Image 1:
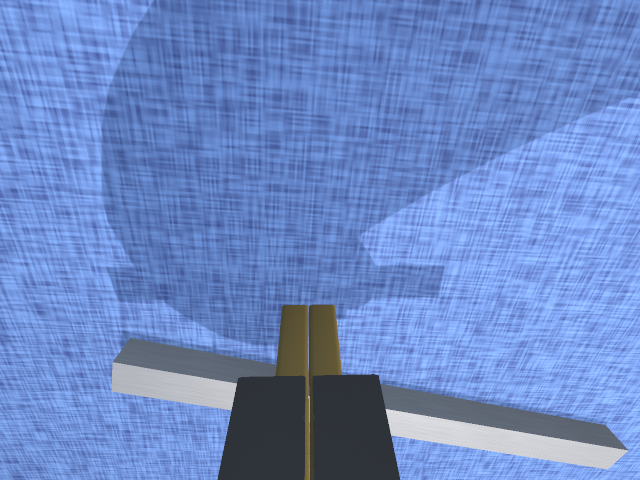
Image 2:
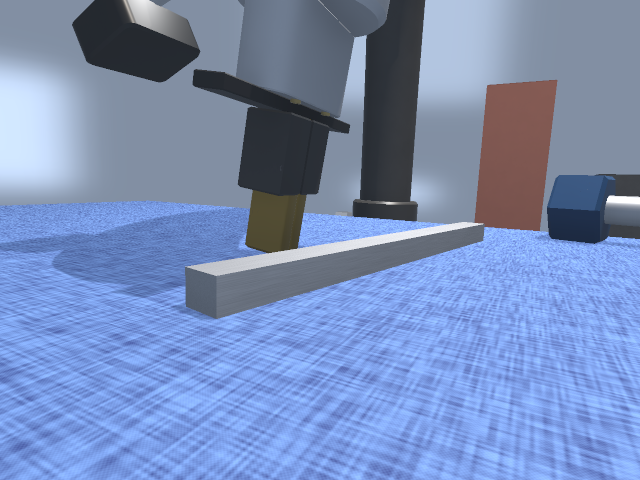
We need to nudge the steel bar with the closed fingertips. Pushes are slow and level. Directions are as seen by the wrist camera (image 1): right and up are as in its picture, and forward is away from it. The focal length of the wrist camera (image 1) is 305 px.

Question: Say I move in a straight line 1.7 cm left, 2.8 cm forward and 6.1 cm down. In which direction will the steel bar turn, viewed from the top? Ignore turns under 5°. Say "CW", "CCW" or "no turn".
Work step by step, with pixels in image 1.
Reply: The push goes from (308, 320) to (278, 426).
In image 1, it goes mostly down.
The center of mass is at (394, 410).
The push's line passes left of the center of mass.
Pushing down, left of the center of mass, turns it counterclockwise.
Answer: CCW

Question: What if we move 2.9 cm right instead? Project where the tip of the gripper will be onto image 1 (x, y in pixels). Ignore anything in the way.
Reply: (377, 320)
